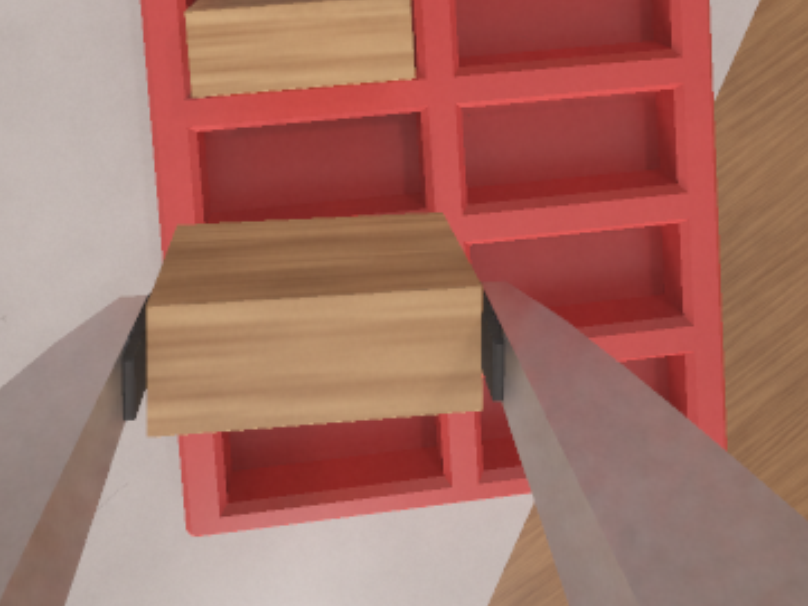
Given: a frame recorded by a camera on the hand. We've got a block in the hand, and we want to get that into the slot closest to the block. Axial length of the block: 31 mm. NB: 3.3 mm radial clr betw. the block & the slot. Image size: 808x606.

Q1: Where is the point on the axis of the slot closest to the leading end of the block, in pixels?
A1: [312, 262]

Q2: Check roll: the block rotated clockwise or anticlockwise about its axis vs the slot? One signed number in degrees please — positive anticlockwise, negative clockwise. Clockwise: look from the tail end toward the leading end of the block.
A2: -4

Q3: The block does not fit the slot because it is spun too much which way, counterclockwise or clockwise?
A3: clockwise

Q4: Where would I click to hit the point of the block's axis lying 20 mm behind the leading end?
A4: [316, 323]

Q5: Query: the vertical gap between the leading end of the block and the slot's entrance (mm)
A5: 46.1

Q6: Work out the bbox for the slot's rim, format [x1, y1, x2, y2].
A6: [195, 113, 427, 234]

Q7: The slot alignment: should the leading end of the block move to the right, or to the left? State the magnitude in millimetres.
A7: 0.0 mm

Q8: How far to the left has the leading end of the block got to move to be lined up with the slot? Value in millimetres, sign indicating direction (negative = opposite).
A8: 0.0

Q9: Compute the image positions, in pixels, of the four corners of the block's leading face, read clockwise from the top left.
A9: [177, 224], [442, 211], [442, 311], [177, 328]

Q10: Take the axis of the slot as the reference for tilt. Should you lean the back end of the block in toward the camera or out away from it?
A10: away

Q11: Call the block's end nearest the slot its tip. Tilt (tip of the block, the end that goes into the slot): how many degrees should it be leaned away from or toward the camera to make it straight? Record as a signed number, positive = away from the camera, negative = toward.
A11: -3°

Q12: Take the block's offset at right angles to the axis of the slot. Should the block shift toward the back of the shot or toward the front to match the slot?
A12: Toward the front

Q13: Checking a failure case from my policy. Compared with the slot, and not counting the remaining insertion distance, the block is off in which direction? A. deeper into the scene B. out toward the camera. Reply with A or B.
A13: A

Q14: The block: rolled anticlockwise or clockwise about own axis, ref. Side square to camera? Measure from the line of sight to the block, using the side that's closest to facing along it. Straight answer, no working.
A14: clockwise

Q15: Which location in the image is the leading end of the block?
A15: [312, 269]

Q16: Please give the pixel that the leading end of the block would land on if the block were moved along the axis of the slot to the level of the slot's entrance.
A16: [313, 178]

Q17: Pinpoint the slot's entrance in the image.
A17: [313, 173]

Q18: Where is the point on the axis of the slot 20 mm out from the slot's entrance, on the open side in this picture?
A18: [313, 206]
